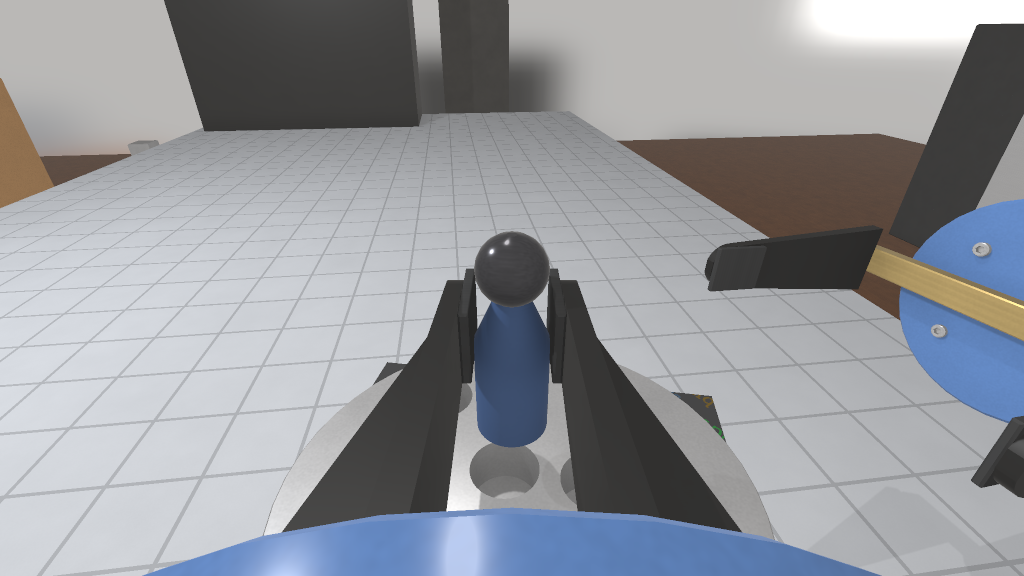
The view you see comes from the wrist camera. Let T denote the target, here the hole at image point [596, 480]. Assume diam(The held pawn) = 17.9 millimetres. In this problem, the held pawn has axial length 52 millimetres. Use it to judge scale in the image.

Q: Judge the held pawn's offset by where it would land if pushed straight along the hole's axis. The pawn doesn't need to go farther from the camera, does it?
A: No, it doesn't.
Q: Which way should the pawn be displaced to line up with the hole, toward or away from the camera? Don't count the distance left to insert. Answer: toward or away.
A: toward
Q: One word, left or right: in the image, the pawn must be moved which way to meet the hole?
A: right
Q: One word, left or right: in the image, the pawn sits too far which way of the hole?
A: left
